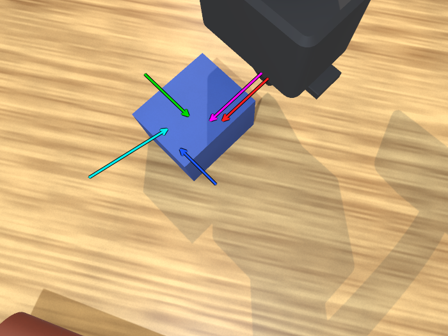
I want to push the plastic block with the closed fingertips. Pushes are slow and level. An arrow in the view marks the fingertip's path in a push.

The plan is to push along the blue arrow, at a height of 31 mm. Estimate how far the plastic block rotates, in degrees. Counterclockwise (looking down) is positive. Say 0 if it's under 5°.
-23
